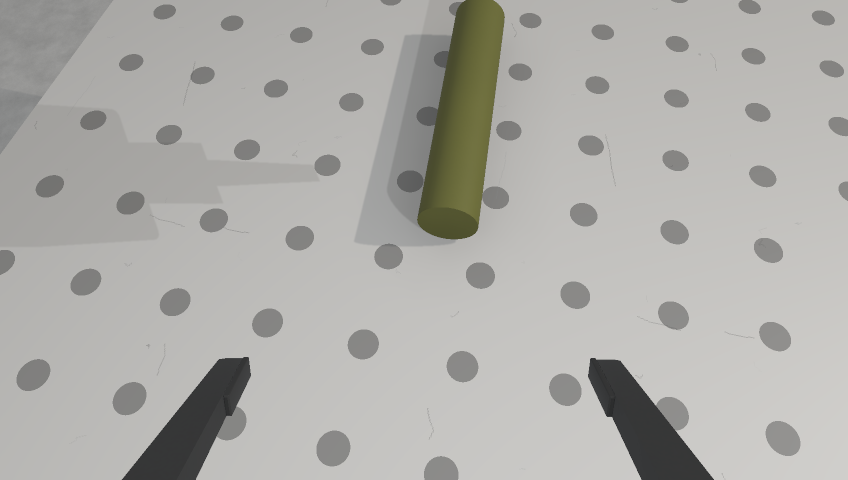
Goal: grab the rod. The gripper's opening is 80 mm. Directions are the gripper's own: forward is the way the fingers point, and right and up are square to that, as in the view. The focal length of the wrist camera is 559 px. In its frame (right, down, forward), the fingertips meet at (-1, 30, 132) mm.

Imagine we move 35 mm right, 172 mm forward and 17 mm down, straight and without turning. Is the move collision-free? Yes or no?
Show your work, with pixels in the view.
Path of the gripper's tip: (419, 366) to (485, 208)
Height above the table: 115 mm to -8 mm
After 163 mm, a finger hits the table at (563, 218).
Answer: No

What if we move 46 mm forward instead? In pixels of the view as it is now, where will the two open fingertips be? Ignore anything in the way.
(292, 281) and (548, 282)

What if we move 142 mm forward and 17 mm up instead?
(333, 156) and (507, 157)
